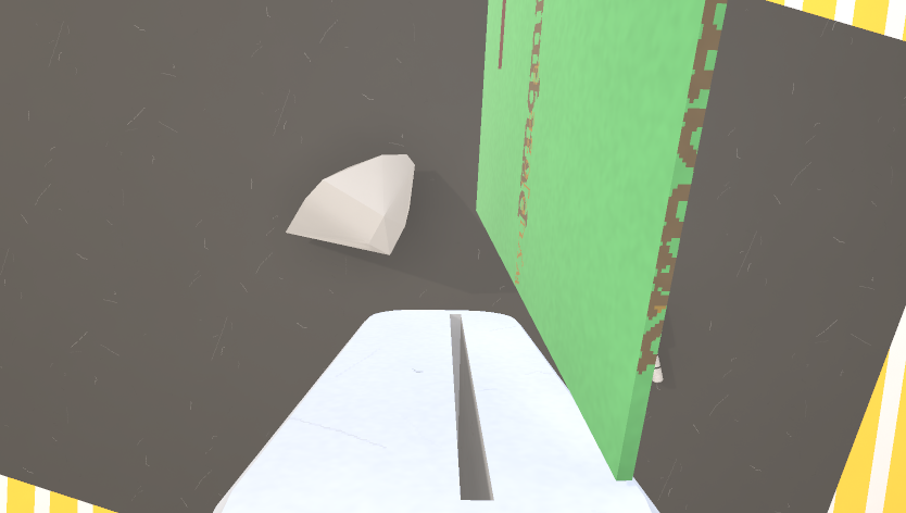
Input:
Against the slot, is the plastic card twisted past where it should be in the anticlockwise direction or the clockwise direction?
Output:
anticlockwise

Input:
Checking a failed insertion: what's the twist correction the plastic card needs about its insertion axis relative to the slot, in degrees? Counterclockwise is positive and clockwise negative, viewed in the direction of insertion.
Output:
-5°

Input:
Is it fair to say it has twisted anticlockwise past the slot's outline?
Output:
Yes

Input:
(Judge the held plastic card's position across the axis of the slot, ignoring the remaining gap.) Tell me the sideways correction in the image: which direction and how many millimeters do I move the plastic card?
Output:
Left, 6 mm

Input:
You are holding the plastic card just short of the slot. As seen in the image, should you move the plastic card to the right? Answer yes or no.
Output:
No

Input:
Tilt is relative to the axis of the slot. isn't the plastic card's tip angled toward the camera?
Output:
no

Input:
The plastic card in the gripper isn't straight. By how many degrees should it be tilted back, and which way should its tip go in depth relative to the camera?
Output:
17°, tip toward the camera

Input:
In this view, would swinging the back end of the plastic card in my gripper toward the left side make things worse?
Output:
No

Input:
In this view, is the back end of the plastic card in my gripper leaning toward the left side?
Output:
No
